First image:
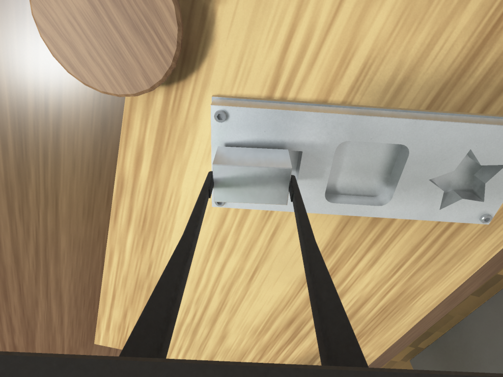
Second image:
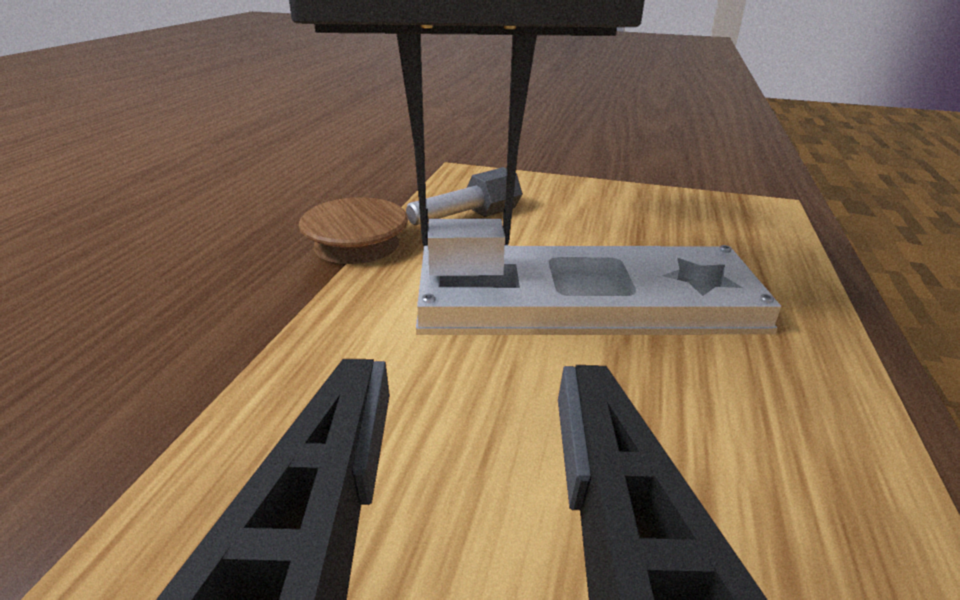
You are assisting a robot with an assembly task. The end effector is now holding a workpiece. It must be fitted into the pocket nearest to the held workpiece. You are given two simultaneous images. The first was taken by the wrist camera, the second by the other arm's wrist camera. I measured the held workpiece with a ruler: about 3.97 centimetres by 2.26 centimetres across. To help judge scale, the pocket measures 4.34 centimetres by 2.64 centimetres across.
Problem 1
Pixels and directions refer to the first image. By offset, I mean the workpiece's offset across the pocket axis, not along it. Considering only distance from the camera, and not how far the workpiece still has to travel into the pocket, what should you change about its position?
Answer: Move it farther from the camera
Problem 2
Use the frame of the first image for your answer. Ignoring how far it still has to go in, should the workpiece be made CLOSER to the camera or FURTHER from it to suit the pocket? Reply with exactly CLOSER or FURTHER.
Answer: FURTHER
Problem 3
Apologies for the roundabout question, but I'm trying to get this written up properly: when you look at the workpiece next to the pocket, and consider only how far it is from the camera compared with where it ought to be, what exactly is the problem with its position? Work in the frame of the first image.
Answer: It's too close to the camera
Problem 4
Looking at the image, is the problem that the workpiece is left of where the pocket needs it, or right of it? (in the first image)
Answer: It's left of it.
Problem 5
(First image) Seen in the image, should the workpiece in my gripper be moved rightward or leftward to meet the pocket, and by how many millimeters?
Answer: Rightward, 7 mm
